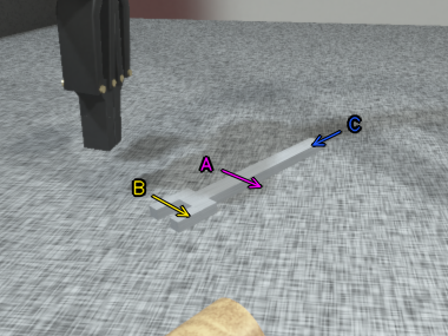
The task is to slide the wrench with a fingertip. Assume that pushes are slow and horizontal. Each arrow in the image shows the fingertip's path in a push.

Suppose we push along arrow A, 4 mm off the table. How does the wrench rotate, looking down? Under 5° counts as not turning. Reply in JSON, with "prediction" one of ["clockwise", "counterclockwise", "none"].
{"prediction": "counterclockwise"}
